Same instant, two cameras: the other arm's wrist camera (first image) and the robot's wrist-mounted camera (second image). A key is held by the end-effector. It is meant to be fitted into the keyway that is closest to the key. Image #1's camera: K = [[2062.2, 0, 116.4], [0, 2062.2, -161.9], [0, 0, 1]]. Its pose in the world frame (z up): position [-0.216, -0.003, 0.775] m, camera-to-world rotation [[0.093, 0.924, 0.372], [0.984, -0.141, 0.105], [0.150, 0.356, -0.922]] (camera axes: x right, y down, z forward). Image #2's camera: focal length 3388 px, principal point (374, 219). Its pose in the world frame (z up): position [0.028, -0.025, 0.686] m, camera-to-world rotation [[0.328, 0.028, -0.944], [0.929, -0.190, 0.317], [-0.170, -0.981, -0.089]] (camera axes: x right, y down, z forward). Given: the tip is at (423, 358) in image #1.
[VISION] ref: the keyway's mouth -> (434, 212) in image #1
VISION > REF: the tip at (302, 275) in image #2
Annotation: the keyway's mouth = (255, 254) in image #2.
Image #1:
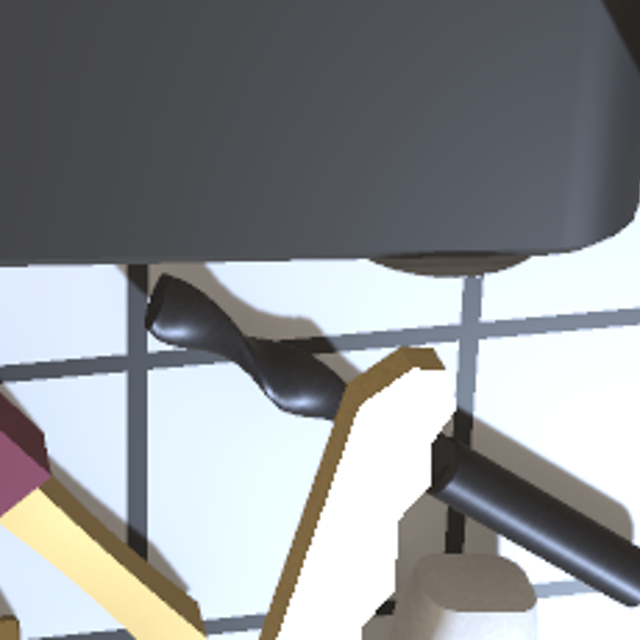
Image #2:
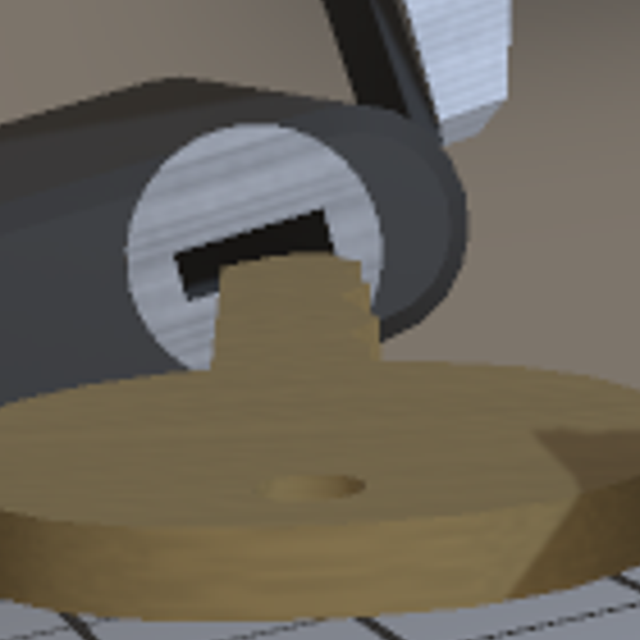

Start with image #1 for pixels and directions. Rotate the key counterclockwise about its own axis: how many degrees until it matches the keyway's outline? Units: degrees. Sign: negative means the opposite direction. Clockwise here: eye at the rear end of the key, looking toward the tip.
13

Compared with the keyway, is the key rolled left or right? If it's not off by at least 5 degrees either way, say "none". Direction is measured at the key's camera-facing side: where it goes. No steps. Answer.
Right

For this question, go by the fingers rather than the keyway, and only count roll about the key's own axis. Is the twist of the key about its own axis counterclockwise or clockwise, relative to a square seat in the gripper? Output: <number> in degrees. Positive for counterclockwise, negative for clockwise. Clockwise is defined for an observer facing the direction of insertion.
0

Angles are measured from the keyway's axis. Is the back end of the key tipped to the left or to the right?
left

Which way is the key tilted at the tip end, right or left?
Right
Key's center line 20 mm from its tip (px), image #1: (336, 594)
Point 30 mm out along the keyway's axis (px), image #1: (404, 593)
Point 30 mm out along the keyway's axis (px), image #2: (391, 308)
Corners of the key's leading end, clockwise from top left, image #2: (278, 255), (325, 253), (327, 296), (280, 298)
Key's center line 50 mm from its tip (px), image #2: (310, 510)
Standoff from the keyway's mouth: 11.1 mm
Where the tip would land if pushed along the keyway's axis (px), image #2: (257, 258)
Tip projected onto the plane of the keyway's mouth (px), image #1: (434, 210)

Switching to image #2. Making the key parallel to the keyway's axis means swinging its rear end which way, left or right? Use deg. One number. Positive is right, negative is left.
12

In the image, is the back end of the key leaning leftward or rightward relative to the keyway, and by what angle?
Leftward, 12°
